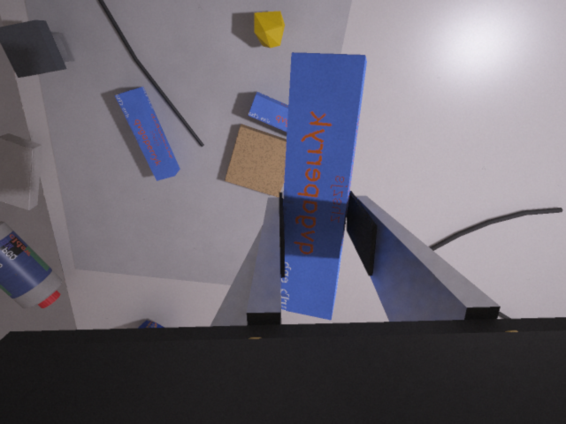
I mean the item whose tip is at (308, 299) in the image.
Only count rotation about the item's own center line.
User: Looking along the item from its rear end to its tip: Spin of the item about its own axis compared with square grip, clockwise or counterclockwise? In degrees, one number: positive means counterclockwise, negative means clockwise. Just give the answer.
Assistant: -15

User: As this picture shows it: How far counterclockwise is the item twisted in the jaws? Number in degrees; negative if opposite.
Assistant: -15

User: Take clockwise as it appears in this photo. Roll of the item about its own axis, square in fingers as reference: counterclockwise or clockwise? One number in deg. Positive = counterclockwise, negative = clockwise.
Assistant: -15

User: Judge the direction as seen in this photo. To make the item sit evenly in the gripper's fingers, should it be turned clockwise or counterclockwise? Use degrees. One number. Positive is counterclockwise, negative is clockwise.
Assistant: 15
